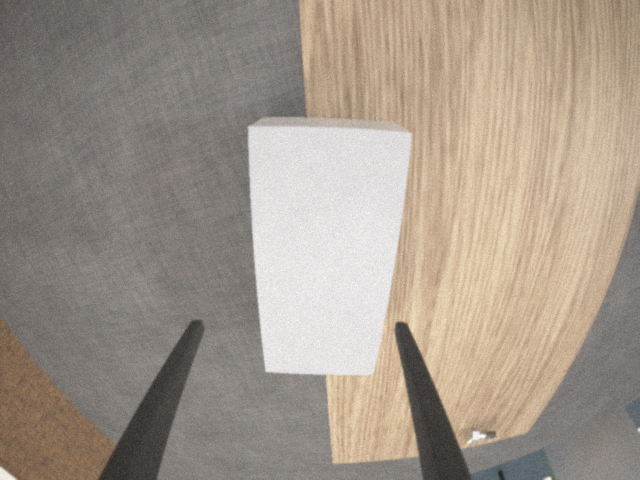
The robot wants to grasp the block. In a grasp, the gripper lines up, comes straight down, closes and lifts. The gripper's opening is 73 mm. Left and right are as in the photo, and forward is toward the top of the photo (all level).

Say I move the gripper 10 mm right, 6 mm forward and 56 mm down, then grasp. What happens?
It's held firmly, and lifts cleanly.

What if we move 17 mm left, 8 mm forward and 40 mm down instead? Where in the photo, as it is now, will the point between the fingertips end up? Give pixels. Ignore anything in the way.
[264, 256]

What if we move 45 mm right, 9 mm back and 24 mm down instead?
[400, 307]

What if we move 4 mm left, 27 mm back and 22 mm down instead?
[293, 338]

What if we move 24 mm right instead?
[362, 328]
